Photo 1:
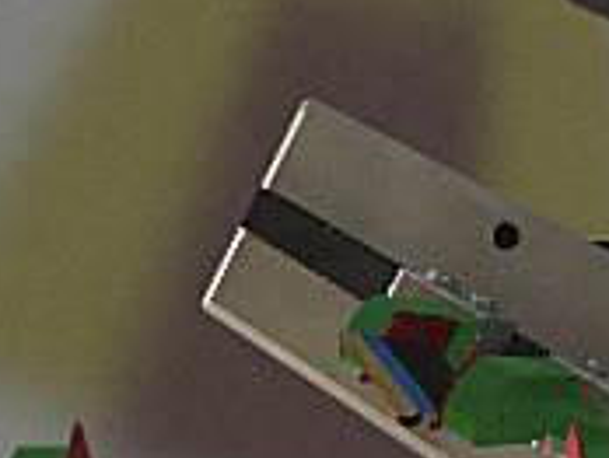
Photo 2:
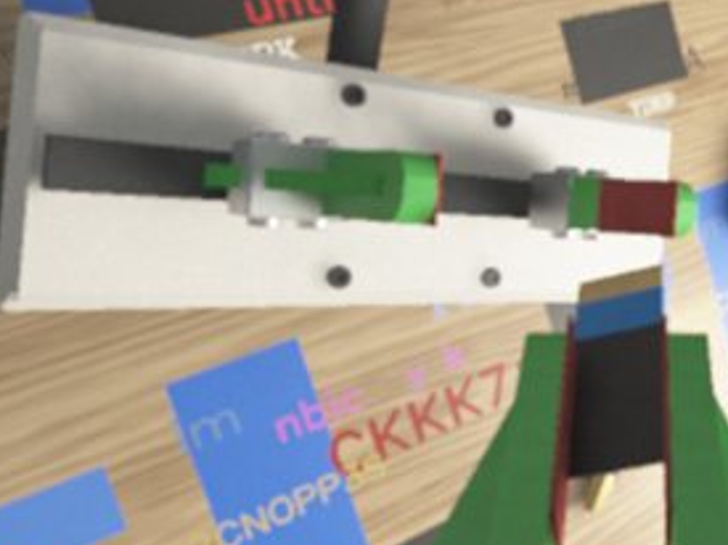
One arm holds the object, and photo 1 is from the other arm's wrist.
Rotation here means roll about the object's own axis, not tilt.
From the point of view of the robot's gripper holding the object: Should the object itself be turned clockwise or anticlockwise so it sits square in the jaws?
clockwise

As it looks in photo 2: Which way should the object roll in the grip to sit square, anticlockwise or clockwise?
clockwise

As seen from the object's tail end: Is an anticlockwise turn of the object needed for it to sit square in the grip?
no

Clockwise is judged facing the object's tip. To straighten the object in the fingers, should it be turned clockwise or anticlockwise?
anticlockwise
